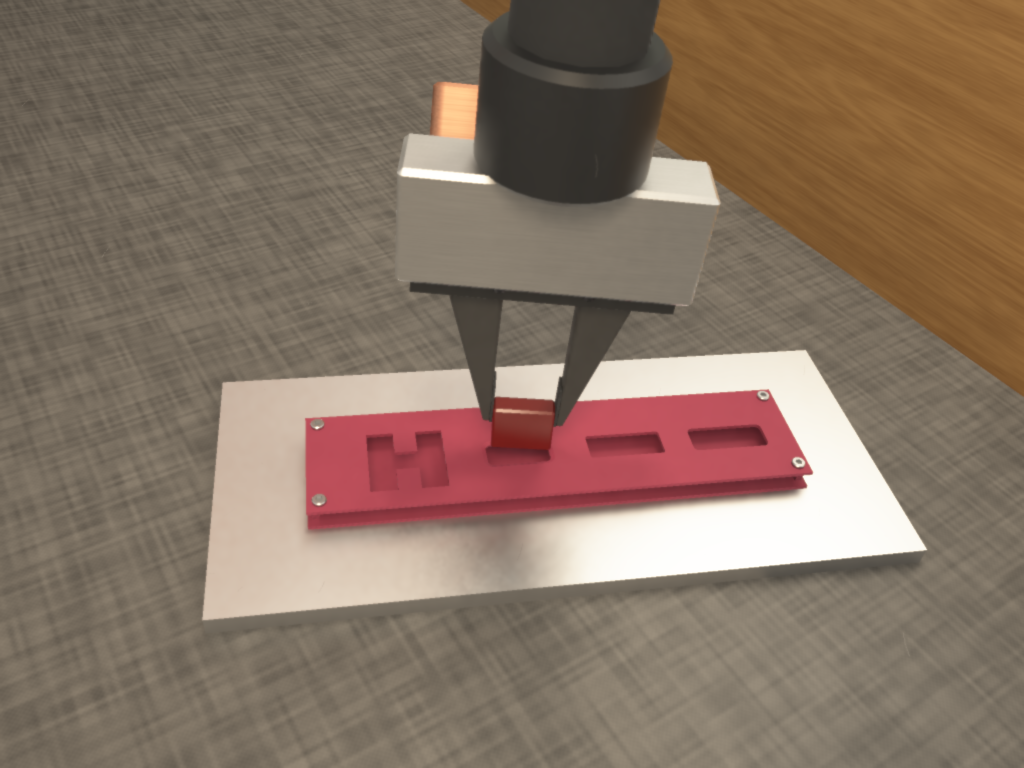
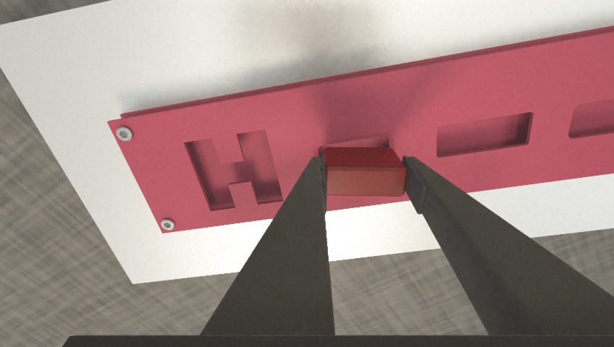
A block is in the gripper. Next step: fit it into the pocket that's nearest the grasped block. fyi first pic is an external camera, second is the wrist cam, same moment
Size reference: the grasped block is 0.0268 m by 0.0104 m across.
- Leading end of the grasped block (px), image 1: [520, 442]
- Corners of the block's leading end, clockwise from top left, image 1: [492, 434], [548, 437], [548, 450], [492, 446]
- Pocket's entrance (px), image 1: [518, 452]
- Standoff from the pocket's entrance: 5 mm
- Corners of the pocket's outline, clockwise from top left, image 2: [317, 147], [389, 135], [391, 163], [321, 173]

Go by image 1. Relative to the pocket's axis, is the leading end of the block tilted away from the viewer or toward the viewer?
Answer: Toward

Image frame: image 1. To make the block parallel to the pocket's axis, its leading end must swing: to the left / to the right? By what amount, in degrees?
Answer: Left, 1°
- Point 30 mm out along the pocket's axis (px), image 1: [523, 403]
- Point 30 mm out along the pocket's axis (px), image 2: [364, 194]
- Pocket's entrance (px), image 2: [354, 155]
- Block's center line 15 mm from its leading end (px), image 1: [523, 416]
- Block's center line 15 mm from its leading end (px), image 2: [362, 174]

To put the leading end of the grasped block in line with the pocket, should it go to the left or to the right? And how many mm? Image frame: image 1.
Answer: Left, 1 mm

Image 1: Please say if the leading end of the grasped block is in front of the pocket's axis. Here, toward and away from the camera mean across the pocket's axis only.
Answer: No

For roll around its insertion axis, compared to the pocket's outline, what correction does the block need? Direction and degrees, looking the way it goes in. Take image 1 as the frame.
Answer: Counterclockwise 10°

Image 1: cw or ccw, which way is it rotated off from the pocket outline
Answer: cw
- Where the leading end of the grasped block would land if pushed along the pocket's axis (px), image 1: [519, 450]
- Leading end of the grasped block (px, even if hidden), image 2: [357, 159]
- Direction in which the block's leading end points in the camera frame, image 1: [-0.07, 0.79, 0.61]
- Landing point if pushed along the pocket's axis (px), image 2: [356, 153]
